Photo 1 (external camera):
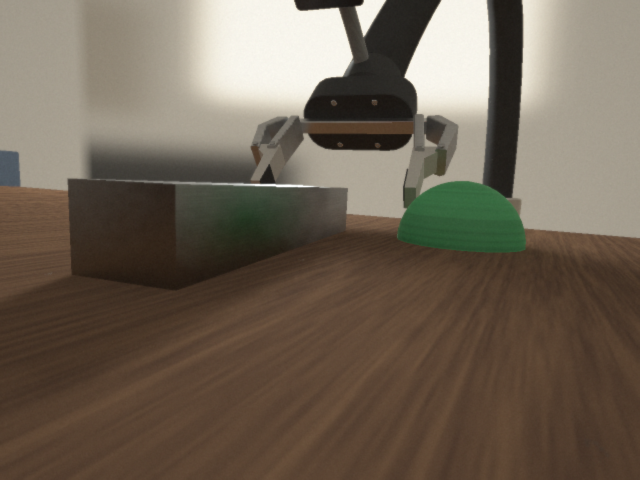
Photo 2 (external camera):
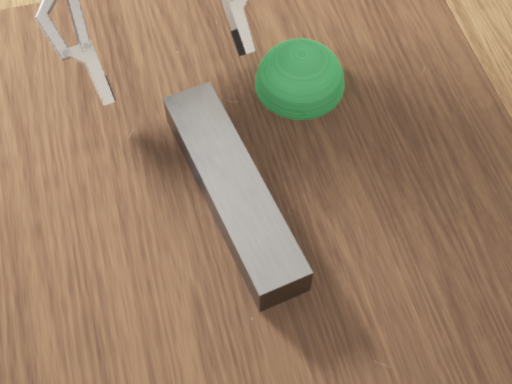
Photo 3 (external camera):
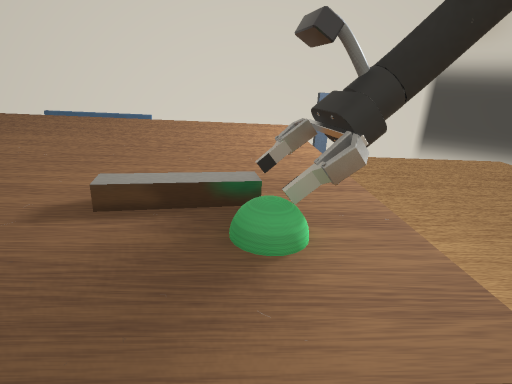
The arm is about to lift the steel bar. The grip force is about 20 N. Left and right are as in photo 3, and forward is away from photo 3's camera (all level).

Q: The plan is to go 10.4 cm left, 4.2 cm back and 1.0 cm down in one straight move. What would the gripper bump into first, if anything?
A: The dome
